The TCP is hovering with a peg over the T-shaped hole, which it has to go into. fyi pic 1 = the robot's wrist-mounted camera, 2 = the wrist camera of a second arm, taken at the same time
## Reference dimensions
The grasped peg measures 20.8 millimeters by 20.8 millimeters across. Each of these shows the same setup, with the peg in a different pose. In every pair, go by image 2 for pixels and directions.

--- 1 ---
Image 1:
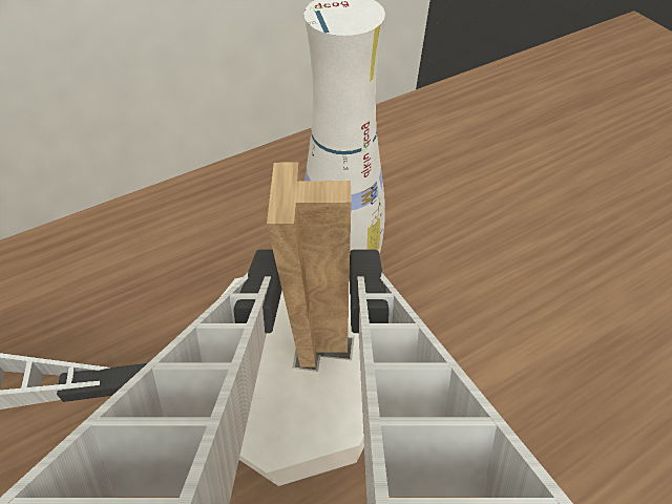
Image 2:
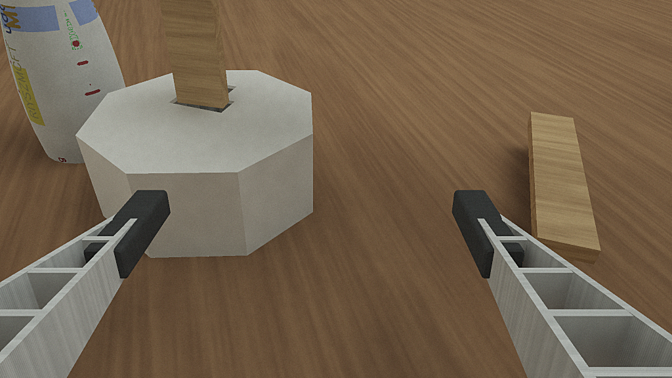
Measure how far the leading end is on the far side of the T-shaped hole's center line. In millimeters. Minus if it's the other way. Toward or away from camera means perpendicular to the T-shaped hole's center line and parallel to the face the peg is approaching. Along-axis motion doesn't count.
0
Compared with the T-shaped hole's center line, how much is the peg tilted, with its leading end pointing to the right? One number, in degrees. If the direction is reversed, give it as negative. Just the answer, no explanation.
-1
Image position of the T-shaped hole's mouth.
[210, 95]
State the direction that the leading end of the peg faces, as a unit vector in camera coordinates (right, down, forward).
[-0.04, 0.80, 0.60]
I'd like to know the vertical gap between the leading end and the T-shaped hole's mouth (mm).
0

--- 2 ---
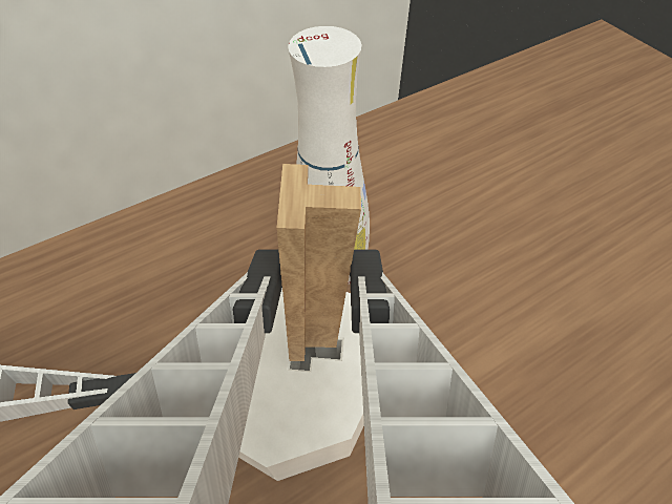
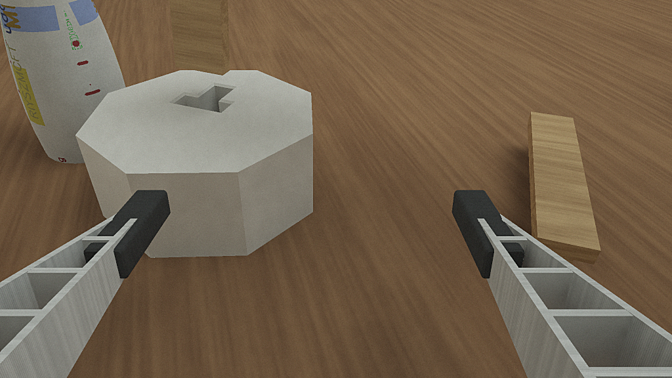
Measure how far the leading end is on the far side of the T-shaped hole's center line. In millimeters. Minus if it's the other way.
-2
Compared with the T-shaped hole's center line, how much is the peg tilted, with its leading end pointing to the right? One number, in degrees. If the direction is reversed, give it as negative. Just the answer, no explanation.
-5
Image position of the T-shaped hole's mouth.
[210, 95]
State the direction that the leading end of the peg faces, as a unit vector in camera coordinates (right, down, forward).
[-0.10, 0.83, 0.54]
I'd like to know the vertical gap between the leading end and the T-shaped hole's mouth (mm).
15
